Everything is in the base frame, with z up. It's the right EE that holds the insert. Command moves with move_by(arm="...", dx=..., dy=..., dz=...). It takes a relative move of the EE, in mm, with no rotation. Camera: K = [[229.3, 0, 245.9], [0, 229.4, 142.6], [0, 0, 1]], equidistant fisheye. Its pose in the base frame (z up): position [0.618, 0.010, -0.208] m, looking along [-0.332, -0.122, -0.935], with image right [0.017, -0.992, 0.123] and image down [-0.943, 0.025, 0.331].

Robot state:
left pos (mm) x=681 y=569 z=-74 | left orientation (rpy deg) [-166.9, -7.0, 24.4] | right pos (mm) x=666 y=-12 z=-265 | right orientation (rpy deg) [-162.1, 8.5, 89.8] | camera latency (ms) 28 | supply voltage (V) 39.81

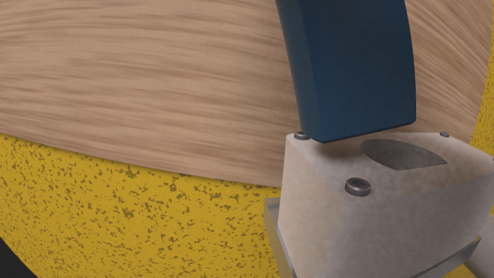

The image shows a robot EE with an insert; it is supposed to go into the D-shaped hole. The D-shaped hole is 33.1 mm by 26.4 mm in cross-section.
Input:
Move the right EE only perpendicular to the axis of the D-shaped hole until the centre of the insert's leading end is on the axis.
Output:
move_by(arm="right", dx=0, dy=-23, dz=-1)
